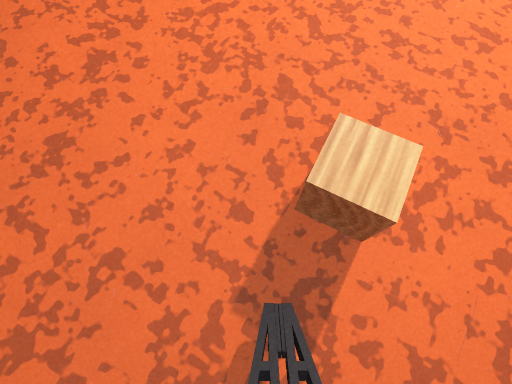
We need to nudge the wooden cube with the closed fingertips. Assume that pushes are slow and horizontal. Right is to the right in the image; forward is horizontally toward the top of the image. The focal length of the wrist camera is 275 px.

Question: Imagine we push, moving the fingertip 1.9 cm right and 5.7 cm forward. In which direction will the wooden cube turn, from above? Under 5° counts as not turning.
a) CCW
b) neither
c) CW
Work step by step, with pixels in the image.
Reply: The push goes from (277, 306) to (310, 190).
In the image, it goes mostly up.
The center of mass is at (351, 181). Projected to the push's height, it's at (346, 187).
The push's line passes left of the center of mass.
Pushing up, left of the center of mass, turns it clockwise.
Answer: c

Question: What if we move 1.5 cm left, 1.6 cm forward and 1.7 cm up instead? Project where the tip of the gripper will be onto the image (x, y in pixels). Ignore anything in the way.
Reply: (243, 267)
